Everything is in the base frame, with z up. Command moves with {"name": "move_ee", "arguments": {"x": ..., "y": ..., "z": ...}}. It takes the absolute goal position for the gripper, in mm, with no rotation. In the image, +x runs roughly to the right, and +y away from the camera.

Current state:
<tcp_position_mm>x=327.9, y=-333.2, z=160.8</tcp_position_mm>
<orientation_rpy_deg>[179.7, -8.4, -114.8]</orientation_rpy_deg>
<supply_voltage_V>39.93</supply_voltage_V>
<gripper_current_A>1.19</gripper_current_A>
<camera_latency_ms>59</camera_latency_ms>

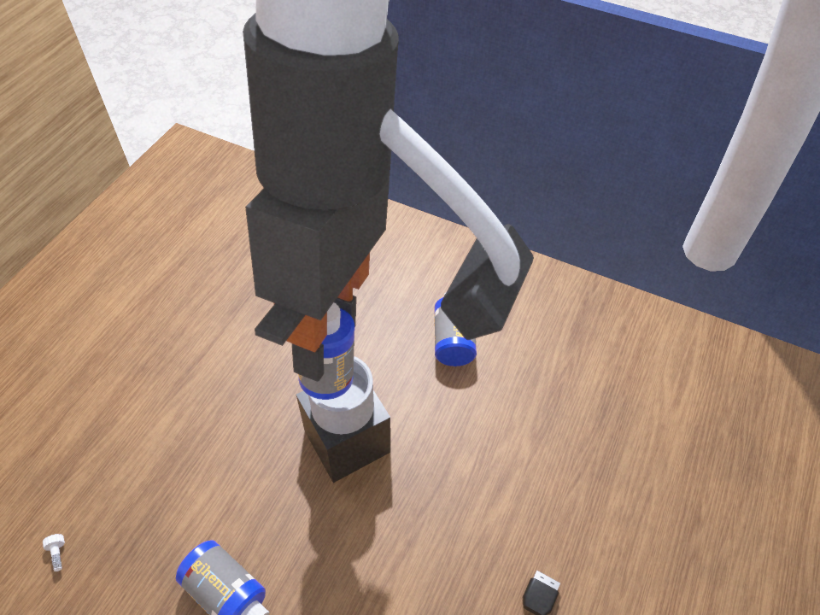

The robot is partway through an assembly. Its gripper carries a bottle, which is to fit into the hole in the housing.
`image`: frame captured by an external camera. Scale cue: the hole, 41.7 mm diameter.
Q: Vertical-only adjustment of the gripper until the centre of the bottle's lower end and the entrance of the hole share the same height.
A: {"name": "move_ee", "arguments": {"x": 327.9, "y": -333.2, "z": 133.7}}
